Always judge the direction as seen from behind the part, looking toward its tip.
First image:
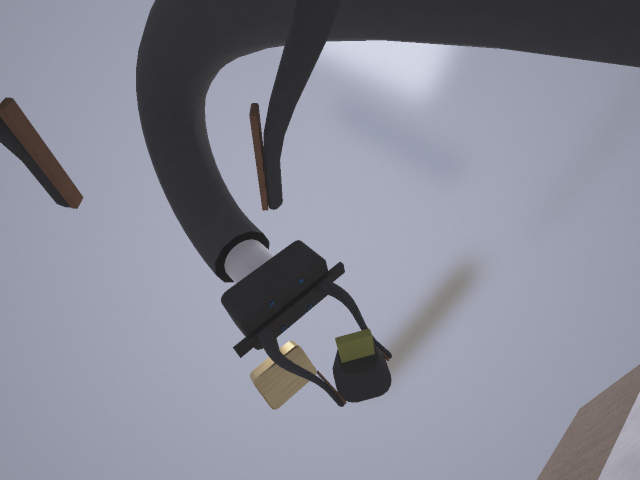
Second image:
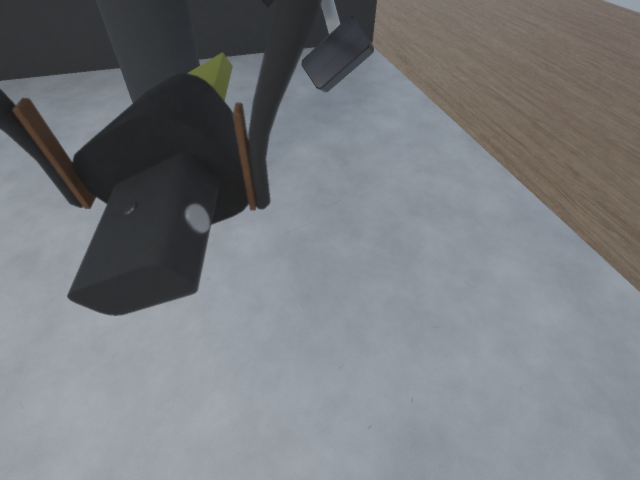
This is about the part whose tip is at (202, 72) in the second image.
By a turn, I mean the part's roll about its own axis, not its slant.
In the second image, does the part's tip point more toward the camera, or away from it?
away
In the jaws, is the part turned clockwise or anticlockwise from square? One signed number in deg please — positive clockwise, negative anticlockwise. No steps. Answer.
-29
